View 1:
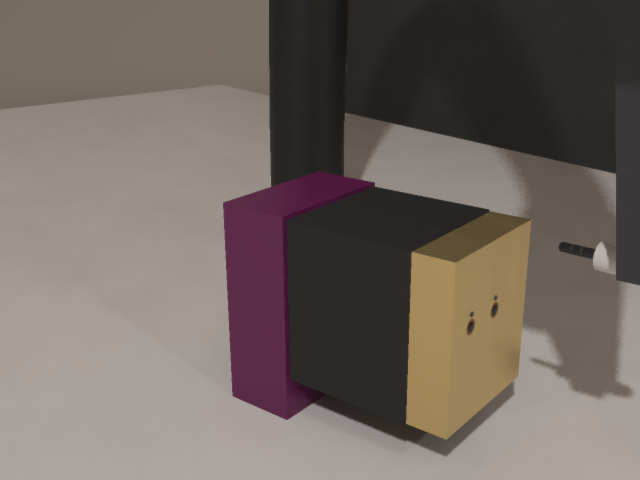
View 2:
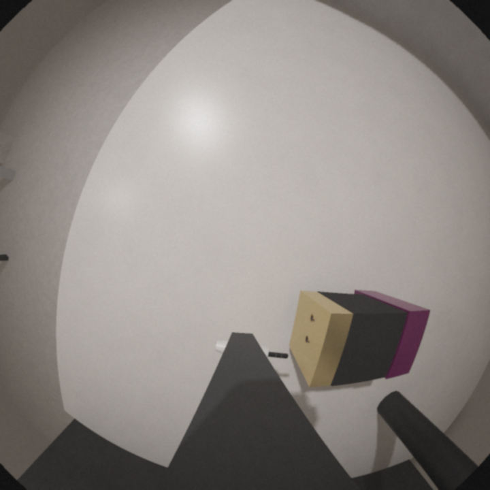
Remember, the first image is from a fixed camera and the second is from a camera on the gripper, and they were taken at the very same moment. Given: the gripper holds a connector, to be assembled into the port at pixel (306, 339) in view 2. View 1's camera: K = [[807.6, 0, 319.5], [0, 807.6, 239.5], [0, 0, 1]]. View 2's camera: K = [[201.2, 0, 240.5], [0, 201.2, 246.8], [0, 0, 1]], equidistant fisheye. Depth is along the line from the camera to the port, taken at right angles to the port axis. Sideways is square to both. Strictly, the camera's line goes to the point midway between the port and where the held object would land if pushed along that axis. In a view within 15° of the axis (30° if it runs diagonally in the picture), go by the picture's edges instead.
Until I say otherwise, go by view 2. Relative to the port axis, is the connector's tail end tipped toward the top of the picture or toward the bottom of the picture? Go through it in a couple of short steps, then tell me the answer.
Tip at [287, 356]
30 mm back along its center line: [240, 350]
If it were straight, that would be at [239, 352]
The difference has a component of 2.9 px toward the top of the picture
At about 1.6 px/mm, that's 2.9 / 1.6 = 1.8 mm
Its tail end leans asin(1.8 / 30) = 3° that way, so its tip points toward the bottom of the picture
Answer: up

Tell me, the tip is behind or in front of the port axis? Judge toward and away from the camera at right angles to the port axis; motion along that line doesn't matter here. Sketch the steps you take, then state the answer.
View 2: tip at [287, 356], port at [306, 339]
View 1: tip at [560, 246], port at [494, 309]
Let g be the gap along the axis, d the offset away from view 2's camera, and s the offset downward in view 2
s ≈ 12.6 mm
In view 2 it looks 11.0 mm out along the axis: 0.93 g + 0.37 d - 0.02 s = 11.0
In view 1 it looks -26.9 mm across the axis (down is positive): 0.59 d - 0.81 s = -26.9
Solving: g = 23.4 mm, d = -28.3 mm
Answer: in front

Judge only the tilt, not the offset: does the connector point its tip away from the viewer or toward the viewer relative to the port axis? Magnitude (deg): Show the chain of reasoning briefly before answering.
If it were straight, the connector would be seen about 73° from end-on
It's seen about 70° from end-on
Its tail end leans 73 - 70 = 3° toward the viewer, so its tip points away from the viewer
Answer: 3 deg away

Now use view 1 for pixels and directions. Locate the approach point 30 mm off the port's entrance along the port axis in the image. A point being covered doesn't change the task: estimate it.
[572, 331]

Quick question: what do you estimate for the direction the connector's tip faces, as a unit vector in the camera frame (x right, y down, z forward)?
[-0.74, -0.21, 0.64]

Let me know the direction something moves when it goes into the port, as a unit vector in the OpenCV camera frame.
[-0.78, -0.20, 0.59]

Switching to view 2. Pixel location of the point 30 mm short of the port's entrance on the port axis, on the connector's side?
[270, 337]

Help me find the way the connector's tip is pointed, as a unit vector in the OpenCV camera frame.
[0.98, 0.21, 0.02]

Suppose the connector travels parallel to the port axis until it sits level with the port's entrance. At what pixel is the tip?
[321, 356]

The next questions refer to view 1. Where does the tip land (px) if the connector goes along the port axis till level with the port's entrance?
[497, 232]

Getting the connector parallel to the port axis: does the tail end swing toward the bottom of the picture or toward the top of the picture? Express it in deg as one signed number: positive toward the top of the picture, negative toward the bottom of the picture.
+1

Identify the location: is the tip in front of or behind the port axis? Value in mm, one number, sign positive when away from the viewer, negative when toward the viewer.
-14.1

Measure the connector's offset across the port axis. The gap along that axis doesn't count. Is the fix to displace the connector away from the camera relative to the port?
Yes
